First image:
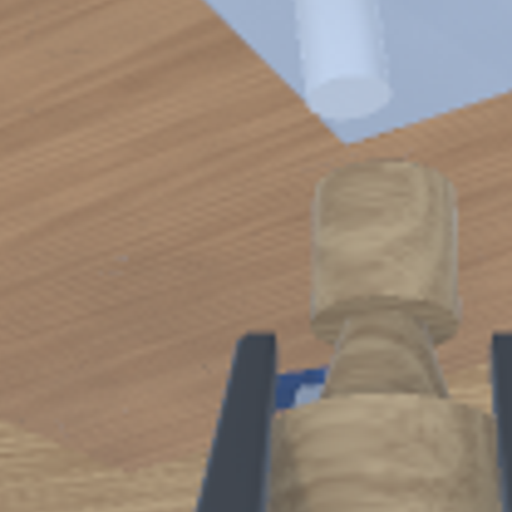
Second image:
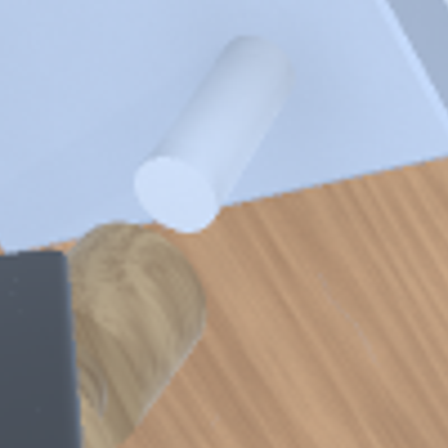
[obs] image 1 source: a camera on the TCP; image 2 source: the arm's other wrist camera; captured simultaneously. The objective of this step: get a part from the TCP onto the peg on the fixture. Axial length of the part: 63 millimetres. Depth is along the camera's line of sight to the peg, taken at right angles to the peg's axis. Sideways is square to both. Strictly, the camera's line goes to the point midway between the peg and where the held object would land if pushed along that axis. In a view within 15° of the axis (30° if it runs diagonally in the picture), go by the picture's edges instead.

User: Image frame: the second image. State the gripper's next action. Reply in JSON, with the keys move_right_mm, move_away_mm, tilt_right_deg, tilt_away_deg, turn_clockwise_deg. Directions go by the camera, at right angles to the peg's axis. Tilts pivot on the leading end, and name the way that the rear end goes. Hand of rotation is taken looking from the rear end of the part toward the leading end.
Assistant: {"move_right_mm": -1.9, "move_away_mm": -1.2, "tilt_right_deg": 5, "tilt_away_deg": 6, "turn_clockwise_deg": 0}
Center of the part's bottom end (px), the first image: [384, 192]
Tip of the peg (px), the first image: [349, 97]
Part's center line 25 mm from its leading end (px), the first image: [385, 446]
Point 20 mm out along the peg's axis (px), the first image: [375, 278]
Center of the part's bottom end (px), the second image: [138, 289]
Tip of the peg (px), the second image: [175, 195]
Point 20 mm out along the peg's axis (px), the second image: [85, 331]
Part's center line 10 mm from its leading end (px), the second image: [87, 351]
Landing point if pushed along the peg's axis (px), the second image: [186, 213]
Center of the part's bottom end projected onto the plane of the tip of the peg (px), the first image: [369, 90]
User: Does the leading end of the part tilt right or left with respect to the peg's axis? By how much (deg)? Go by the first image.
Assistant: Right, 7.8 degrees
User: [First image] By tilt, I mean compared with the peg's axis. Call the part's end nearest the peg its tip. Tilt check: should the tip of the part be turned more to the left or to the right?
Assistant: left
